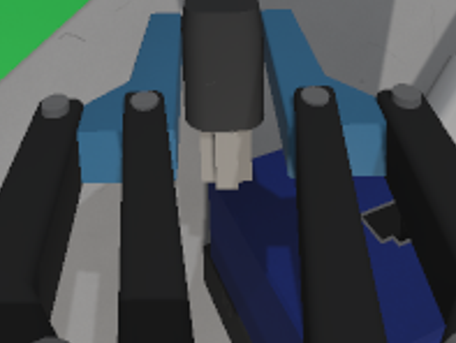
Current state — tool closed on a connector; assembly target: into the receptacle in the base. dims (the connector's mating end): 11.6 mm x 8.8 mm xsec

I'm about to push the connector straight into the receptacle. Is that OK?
Not yet. Roll the connector 22° counterclockwise, as seen from its tail end. Move the connector 3.9 cm right and 1.0 cm away from the camera. Then guide it straight in.

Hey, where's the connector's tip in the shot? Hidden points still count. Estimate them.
[226, 171]

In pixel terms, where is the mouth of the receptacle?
[392, 219]

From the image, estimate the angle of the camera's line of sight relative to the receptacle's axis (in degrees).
47°

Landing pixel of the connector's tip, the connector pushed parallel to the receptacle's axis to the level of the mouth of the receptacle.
[228, 228]

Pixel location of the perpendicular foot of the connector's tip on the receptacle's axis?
[394, 162]

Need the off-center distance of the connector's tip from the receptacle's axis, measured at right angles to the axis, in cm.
4.0 cm
